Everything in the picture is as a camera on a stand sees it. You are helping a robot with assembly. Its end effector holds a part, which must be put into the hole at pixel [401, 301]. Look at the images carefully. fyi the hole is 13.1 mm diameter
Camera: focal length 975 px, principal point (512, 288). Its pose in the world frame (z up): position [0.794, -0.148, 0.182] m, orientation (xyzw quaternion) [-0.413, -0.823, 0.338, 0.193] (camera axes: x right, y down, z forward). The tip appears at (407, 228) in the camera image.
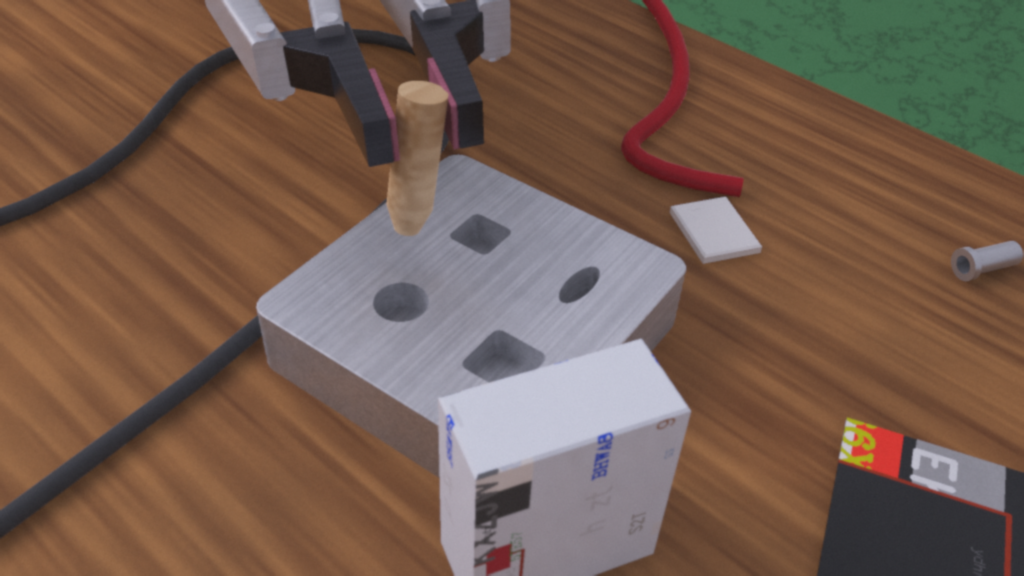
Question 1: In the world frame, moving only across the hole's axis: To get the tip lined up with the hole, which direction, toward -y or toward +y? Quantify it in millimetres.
+y, 8.7 mm
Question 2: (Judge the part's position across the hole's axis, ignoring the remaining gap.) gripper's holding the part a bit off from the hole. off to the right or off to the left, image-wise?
to the right
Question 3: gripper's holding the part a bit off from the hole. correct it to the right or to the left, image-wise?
to the left
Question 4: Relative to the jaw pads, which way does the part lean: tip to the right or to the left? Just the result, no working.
Left
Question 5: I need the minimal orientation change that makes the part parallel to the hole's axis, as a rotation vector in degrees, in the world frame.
[2, 10, 0]
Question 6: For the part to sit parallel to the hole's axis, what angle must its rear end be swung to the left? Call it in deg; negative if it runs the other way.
8
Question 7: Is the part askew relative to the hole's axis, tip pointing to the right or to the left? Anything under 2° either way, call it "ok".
Left
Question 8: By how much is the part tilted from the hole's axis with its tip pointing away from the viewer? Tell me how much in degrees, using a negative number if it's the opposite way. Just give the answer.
-6
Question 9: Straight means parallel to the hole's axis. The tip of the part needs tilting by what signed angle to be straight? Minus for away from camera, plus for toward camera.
-6°
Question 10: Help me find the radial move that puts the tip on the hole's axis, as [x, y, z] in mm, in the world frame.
[13.0, 8.7, 0.0]
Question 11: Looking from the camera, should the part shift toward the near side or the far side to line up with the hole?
Near side
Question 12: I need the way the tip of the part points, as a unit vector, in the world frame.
[0.17, -0.03, -0.98]
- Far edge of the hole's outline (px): (400, 282)
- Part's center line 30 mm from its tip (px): (420, 116)
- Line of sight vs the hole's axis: 45°
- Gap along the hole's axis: 9.2 mm
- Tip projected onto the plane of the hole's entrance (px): (408, 257)
